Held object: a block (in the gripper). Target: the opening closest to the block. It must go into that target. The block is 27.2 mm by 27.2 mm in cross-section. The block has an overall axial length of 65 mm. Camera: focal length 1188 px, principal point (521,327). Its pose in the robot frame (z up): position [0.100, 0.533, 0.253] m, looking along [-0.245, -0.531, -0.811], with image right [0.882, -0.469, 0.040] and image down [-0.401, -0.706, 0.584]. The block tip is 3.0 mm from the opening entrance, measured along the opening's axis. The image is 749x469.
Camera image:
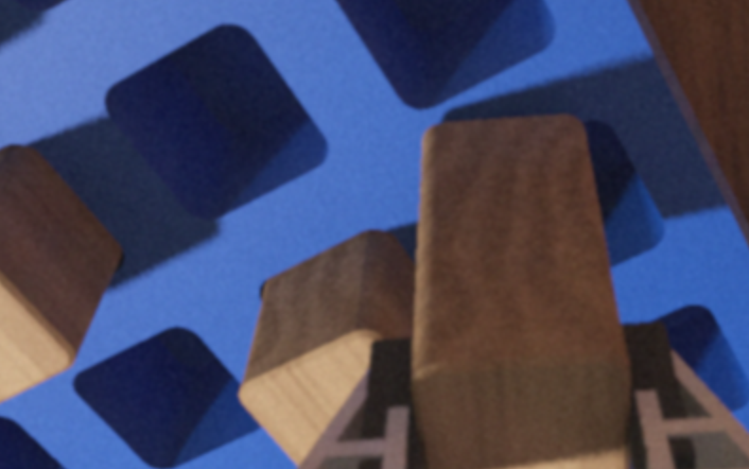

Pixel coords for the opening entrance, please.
(566,213)
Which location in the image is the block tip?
(506,187)
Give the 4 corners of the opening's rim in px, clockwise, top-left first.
(454,185), (604,111), (673,239), (531,304)
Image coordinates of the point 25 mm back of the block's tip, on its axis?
(512,269)
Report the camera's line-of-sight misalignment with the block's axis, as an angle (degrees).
30
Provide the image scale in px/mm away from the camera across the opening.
4.9
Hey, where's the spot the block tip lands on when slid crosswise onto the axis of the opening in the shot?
(567,221)
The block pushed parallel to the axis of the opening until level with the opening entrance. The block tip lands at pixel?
(506,179)
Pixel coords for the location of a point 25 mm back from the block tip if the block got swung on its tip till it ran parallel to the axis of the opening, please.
(511,266)
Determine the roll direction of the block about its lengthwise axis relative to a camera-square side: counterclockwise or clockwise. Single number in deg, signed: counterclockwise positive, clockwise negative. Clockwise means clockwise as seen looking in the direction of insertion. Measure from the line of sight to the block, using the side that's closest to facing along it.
0
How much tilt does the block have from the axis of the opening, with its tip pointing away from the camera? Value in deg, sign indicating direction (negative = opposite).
-1
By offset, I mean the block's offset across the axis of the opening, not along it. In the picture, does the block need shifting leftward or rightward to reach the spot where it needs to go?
It needs shifting rightward.
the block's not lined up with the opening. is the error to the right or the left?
to the left
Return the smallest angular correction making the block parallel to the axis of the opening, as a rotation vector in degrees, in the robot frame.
[-1, 0, 0]
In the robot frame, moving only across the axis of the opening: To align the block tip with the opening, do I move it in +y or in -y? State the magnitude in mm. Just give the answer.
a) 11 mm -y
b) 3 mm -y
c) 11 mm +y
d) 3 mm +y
a
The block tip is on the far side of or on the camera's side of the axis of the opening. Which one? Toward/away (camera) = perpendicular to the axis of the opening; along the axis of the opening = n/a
camera's side
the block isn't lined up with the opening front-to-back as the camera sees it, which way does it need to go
back, away from the camera
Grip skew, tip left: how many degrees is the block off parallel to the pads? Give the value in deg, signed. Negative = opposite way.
0
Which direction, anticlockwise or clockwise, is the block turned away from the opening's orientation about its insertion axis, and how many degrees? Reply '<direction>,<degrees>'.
clockwise,25
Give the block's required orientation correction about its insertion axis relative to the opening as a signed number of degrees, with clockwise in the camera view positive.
-25°
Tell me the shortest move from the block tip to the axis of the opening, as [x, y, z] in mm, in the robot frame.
[6.1, -11.2, 0.0]
